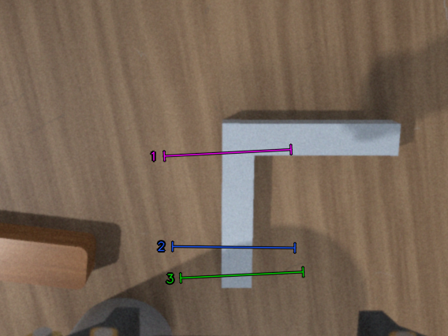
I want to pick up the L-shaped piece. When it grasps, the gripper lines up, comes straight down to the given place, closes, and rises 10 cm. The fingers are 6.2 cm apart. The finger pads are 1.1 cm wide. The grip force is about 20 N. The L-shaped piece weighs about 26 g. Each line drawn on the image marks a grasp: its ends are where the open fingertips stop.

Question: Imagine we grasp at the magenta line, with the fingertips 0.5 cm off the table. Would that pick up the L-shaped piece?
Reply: No.
